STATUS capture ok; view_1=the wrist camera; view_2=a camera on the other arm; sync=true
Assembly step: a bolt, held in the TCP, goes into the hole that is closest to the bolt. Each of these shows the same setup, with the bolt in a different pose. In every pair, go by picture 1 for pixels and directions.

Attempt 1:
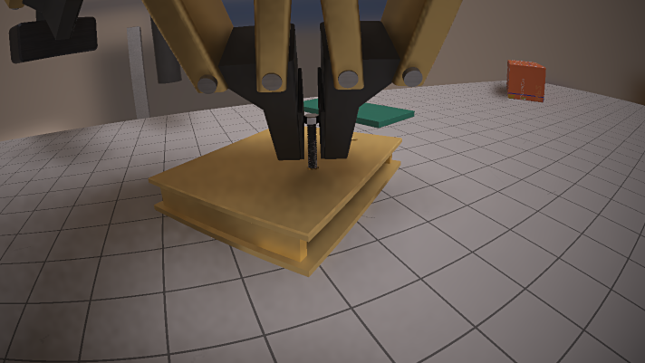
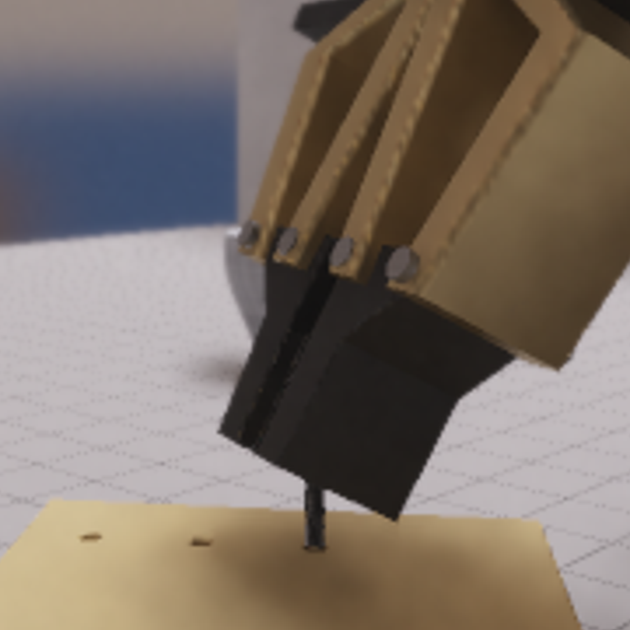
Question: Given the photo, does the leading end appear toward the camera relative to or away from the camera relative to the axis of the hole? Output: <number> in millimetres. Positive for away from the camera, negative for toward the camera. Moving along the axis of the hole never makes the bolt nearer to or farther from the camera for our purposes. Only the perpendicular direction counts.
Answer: 0.0
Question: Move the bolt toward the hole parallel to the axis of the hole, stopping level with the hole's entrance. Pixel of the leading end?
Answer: (312, 167)
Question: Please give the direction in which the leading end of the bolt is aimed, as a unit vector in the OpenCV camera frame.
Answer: [0.06, 0.96, 0.27]

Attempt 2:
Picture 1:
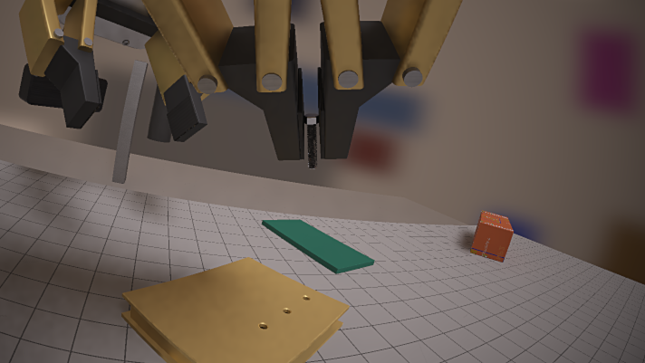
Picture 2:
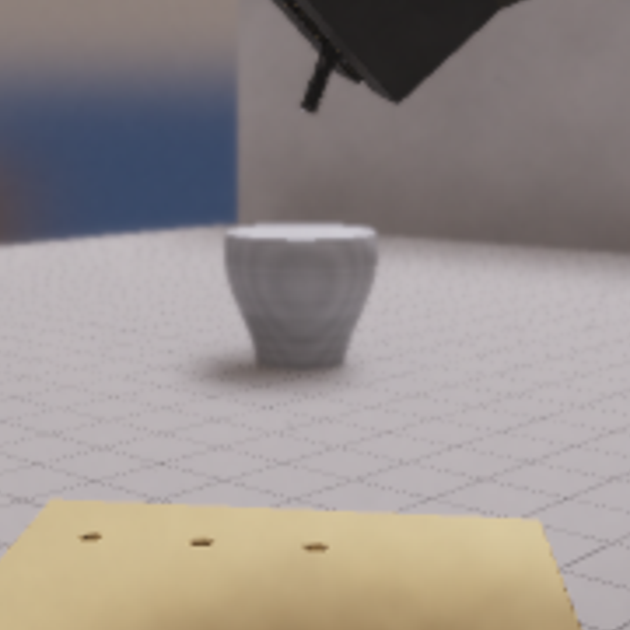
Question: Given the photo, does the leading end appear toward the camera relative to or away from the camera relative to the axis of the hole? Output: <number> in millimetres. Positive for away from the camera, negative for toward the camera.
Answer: -0.1
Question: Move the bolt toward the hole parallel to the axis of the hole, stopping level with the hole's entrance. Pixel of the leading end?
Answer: (269, 327)
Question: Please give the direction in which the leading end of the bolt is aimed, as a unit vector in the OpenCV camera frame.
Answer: [0.06, 0.96, 0.27]

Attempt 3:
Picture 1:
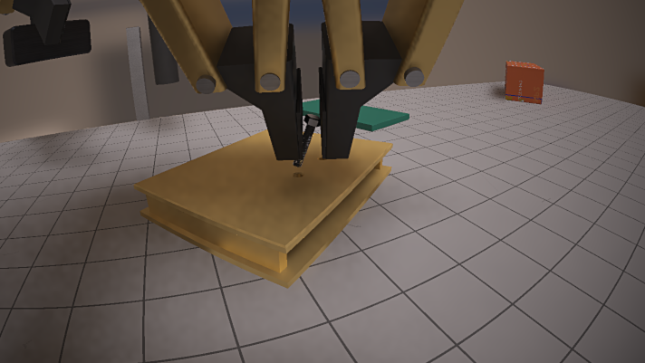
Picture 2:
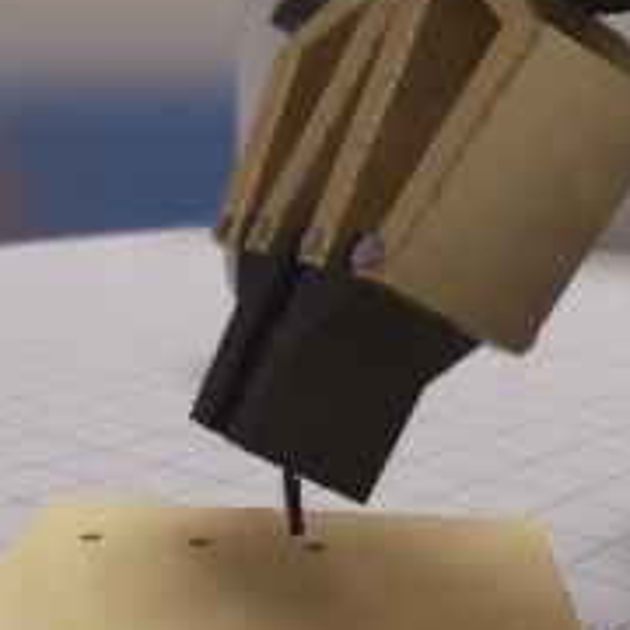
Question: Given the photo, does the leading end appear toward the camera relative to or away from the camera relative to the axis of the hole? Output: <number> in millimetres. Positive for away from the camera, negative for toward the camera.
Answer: 3.0
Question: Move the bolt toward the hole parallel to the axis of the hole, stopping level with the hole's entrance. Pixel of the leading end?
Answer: (297, 171)
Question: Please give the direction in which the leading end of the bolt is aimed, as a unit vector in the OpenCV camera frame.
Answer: [-0.29, 0.90, 0.33]
